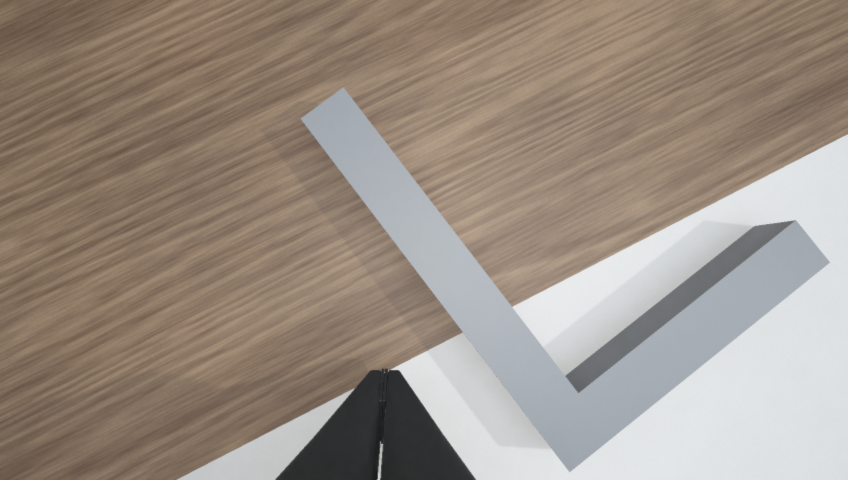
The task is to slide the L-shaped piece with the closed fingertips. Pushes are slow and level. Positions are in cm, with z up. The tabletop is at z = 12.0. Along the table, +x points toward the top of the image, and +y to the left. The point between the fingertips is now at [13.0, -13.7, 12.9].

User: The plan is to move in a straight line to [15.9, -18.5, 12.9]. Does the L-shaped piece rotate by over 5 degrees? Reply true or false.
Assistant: false

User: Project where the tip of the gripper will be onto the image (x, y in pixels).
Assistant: [536, 295]

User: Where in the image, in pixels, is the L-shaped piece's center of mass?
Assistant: [544, 294]
